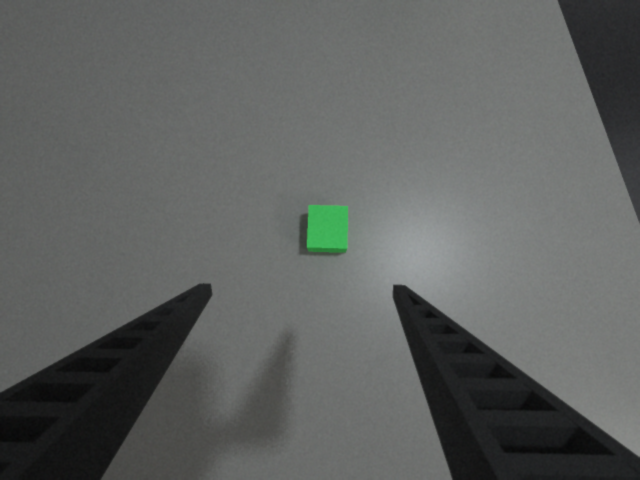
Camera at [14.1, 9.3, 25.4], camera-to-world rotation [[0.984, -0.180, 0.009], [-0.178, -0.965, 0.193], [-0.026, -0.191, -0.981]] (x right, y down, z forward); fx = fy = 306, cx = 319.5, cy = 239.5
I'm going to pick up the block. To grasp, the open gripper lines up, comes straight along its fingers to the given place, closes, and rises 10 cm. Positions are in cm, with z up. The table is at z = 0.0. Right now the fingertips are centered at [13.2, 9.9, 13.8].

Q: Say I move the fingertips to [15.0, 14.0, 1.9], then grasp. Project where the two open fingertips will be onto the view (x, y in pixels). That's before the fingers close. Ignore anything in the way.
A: [284, 237] and [371, 237]

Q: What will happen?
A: It's held firmly, and lifts cleanly.
